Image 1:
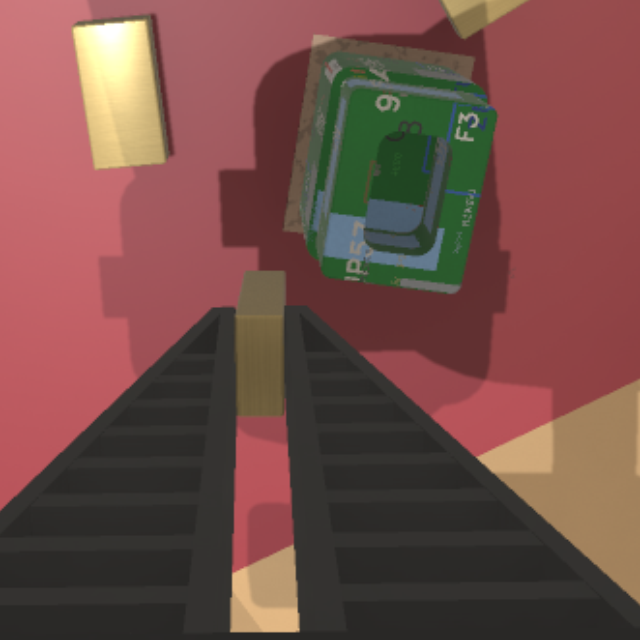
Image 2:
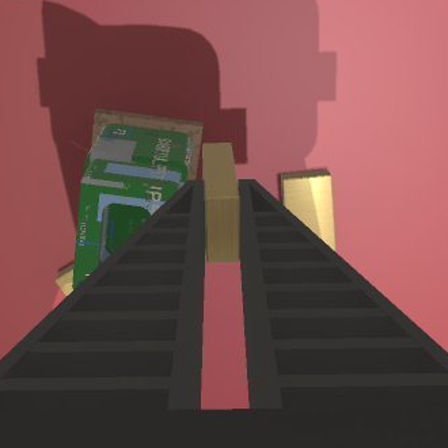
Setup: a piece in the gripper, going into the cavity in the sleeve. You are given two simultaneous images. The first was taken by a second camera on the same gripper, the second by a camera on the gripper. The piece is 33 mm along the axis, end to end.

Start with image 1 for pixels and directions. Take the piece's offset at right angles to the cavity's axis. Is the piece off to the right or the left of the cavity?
It's off to the left.
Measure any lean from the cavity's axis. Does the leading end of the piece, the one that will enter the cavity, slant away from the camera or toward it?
away
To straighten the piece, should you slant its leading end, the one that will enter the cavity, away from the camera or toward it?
toward
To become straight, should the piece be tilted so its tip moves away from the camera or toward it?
It should be tilted so its tip moves toward the camera.
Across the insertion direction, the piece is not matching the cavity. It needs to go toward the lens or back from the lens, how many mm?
Toward the lens, 14.5 mm.
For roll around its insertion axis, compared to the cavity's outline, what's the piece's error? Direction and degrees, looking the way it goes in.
Counterclockwise 9°
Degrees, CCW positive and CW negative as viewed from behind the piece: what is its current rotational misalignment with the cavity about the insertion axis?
9°
